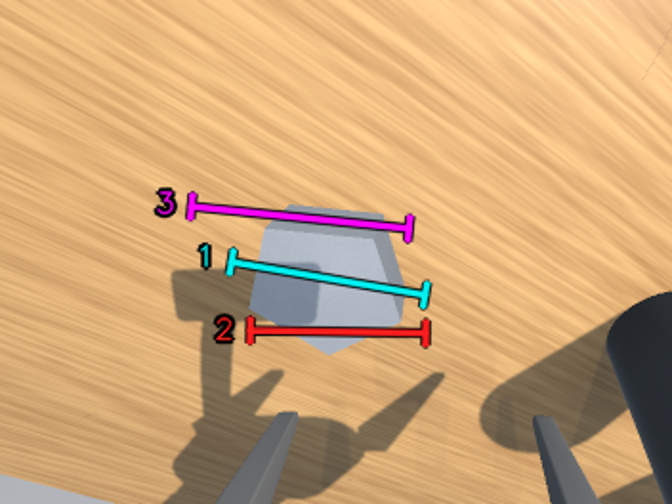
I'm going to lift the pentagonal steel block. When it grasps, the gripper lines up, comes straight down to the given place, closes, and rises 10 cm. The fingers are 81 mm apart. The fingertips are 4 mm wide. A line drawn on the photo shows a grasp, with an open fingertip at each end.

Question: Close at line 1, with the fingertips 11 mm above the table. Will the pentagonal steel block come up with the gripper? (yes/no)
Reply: yes
